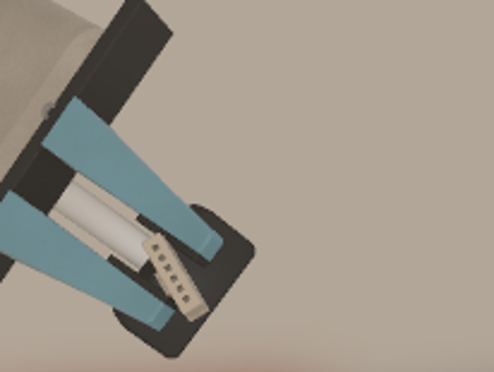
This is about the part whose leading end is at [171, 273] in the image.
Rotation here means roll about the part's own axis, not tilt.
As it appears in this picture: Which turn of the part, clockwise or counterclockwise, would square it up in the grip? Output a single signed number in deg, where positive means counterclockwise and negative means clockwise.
23
